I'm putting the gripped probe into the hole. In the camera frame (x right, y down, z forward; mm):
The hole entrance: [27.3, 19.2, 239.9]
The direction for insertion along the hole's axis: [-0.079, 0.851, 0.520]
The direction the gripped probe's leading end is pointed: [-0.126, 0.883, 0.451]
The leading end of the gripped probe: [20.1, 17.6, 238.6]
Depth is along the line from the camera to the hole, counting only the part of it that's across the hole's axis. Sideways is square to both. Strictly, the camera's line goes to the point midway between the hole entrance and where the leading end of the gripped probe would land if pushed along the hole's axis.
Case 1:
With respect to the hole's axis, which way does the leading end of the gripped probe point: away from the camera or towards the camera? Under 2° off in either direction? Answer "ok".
towards
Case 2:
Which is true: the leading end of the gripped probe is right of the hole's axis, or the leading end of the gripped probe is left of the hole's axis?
left
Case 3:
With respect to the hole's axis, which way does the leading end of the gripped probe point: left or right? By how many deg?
1.9° left
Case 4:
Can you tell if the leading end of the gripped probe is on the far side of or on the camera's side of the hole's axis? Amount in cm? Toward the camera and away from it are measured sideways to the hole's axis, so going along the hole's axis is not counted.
0.15 cm to the camera's side
